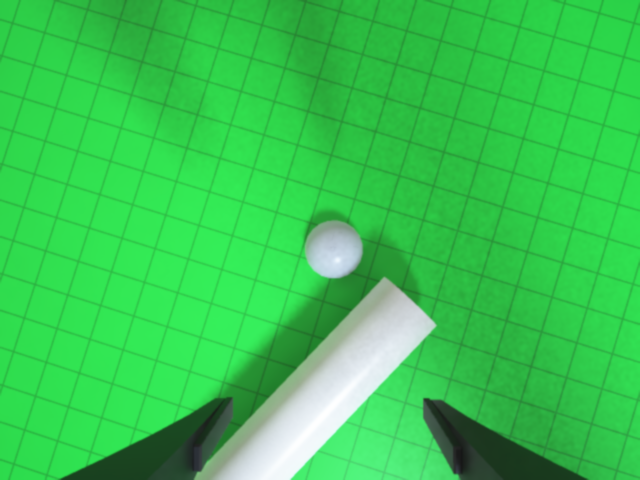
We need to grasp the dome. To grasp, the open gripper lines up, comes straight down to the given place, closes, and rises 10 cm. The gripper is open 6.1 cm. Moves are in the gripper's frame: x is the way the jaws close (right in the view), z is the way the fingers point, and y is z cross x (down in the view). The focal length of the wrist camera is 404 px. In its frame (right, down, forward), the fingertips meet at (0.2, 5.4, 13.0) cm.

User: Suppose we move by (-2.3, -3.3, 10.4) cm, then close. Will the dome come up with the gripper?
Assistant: No.

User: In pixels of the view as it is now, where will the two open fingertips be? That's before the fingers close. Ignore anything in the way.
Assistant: (237, 280) and (341, 280)

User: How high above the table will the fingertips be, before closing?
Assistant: 1.2 cm
